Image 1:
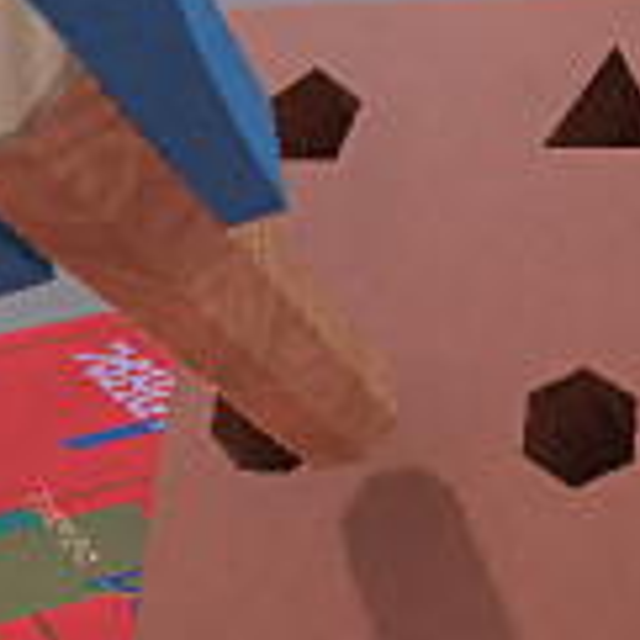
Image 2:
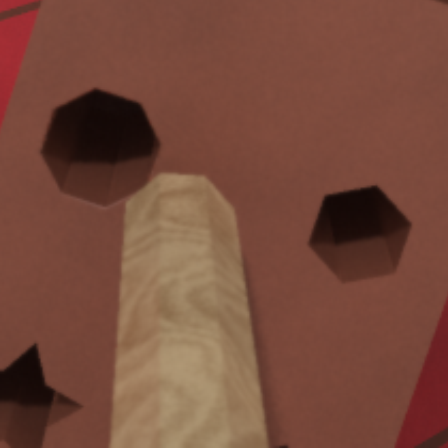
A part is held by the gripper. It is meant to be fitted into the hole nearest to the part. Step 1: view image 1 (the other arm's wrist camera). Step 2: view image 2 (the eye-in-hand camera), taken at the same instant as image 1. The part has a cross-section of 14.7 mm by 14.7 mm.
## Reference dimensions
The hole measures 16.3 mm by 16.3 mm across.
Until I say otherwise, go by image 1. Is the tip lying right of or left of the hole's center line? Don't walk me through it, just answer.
right

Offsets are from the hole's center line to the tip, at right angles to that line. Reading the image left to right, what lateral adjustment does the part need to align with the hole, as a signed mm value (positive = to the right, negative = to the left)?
-12.8 mm

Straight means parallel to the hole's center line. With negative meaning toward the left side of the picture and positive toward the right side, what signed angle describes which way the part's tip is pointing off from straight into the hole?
-3°

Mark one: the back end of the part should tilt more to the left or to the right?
left

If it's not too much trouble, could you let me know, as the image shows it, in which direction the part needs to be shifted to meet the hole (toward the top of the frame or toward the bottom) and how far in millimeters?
Toward the top of the frame, 4.2 mm

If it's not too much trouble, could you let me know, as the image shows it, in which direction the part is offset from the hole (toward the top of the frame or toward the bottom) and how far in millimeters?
Toward the bottom of the frame, 4.2 mm
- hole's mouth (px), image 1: [271, 410]
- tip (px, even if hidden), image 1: [335, 407]
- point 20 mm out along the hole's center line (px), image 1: [217, 370]
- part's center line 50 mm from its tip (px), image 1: [202, 276]
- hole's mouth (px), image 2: [100, 148]
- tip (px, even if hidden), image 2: [178, 225]
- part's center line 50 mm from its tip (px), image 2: [185, 403]
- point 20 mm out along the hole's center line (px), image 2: [87, 193]
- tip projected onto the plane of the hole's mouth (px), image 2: [181, 192]
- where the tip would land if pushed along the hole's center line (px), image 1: [367, 434]

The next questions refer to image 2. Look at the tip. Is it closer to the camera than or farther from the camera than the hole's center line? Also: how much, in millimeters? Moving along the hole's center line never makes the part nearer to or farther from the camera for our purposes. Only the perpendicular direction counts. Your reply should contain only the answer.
farther, 4.2 mm

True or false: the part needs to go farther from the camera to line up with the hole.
False

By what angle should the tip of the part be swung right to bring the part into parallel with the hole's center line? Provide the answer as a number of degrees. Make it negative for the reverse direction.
3
